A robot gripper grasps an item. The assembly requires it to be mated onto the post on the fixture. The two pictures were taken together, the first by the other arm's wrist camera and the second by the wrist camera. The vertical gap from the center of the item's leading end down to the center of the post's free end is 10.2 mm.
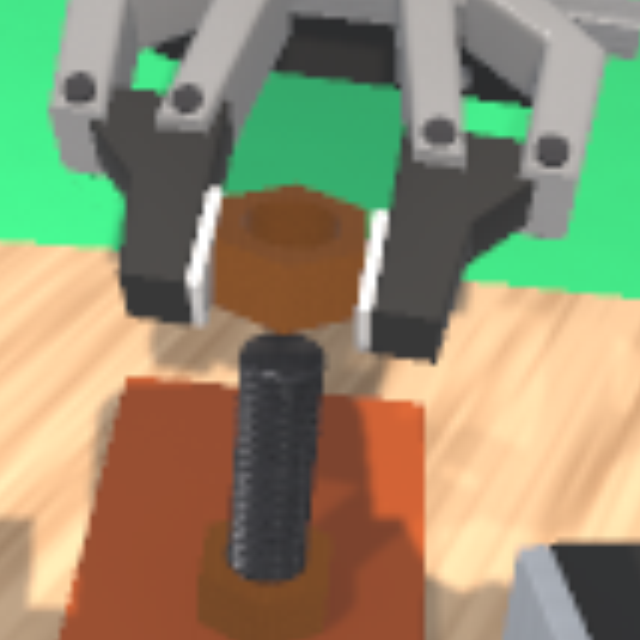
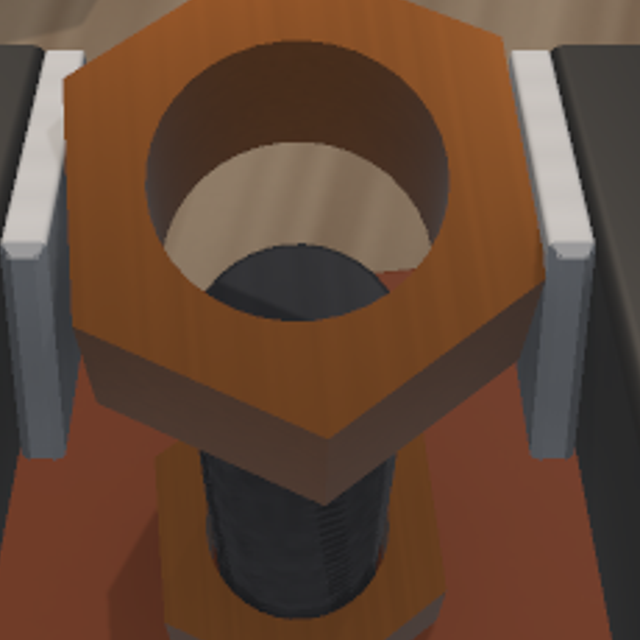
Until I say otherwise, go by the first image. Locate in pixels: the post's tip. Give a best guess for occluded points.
[283, 353]

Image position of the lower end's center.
[287, 290]

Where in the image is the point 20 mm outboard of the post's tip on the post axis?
[292, 224]

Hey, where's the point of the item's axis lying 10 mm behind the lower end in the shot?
[292, 224]

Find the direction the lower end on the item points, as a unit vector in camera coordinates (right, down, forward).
[0.00, 0.79, 0.61]

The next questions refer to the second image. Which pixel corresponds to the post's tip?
[297, 346]

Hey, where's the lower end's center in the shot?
[297, 266]

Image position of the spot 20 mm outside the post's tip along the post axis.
[297, 185]

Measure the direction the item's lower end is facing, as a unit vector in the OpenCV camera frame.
[0.00, 0.53, 0.85]

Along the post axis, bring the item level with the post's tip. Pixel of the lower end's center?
[297, 339]

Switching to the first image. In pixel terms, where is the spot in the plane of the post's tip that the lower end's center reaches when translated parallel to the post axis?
[282, 354]

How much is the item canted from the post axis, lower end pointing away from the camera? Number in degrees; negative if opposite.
0

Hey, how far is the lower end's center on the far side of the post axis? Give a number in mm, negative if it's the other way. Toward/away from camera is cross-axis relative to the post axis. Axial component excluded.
0

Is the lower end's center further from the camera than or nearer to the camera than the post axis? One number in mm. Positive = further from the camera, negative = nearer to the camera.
0

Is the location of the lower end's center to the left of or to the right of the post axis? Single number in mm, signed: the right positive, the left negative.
0

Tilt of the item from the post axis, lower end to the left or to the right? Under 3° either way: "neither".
neither

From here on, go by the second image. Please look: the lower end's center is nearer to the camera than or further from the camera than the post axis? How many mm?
0 mm
